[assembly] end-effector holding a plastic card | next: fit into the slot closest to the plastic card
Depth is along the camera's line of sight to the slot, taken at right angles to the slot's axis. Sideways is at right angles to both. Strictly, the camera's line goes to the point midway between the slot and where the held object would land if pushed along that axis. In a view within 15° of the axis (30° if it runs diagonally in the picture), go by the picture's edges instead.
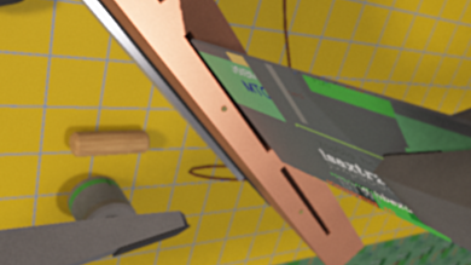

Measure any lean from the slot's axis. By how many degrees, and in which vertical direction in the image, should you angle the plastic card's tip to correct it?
14° up
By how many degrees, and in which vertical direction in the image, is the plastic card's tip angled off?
14° down
